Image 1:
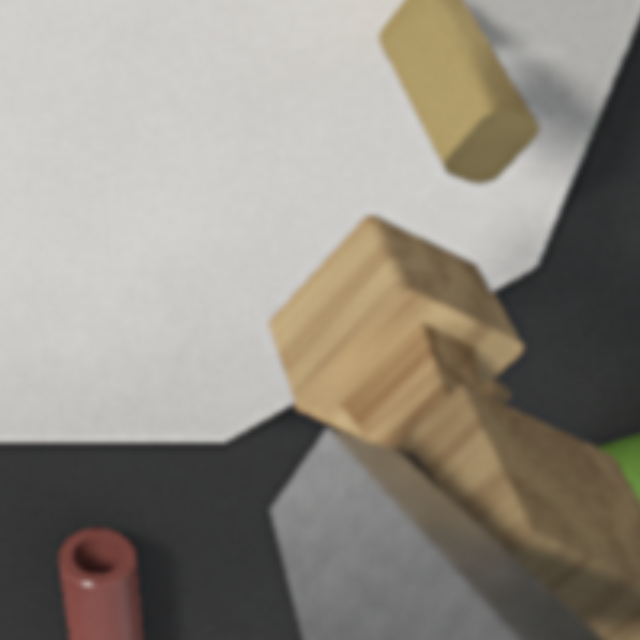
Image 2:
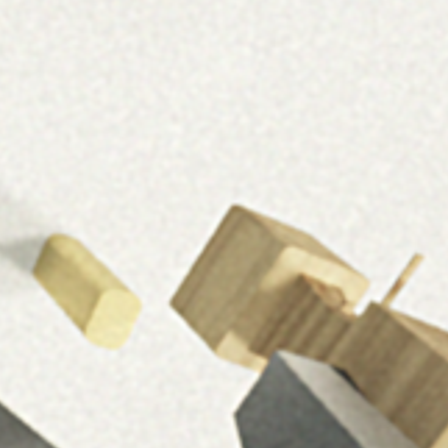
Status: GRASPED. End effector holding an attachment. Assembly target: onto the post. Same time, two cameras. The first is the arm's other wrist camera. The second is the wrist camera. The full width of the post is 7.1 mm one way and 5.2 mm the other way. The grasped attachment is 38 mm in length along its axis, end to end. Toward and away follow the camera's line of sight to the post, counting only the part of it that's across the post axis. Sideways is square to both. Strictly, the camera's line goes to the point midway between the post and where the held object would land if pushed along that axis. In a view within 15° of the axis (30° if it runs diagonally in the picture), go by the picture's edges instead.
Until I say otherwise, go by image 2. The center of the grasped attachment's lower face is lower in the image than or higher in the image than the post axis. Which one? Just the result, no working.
Higher

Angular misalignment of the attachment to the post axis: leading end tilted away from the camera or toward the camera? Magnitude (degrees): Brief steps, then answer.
Leading end at [238, 269]
30 mm back along its center line: [416, 431]
If it were straight, that would be at [407, 399]
The difference has a component of 31.6 px away from the camera
At about 9.81 px/mm, that's 31.6 / 9.81 = 3.2 mm
Its tail end leans asin(3.2 / 30) = 6° that way, so its leading end points toward the camera
Answer: Toward, 6 degrees

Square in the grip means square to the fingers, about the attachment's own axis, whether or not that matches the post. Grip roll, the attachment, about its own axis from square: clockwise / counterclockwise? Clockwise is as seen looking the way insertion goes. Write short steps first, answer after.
Across its leading end, its midline runs from [204, 320] to [273, 216]
Square in the fingers, that would run from [209, 321] to [268, 214]
So it's rolled about 5° clockwise
Answer: Clockwise

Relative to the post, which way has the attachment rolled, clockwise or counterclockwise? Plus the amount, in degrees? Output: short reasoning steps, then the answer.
Across its leading end, its midline runs from [204, 320] to [273, 216]
Matched to the post, that would run from [209, 321] to [268, 214]
So it's rolled about 5° clockwise
Answer: Clockwise, 5 degrees

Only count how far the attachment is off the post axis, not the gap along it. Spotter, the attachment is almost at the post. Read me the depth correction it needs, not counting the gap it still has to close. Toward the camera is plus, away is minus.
+0.9 mm

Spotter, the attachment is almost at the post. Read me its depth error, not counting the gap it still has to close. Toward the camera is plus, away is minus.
-0.9 mm
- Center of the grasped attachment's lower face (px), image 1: [370, 294]
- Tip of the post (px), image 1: [491, 148]
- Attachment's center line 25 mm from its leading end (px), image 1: [463, 505]
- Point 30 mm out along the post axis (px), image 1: [638, 413]
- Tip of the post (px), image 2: [114, 320]
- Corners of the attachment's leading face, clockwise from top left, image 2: [231, 198], [314, 233], [245, 335], [163, 304]
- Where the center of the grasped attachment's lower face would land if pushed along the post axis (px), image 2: [202, 241]
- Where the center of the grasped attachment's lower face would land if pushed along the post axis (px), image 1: [342, 229]
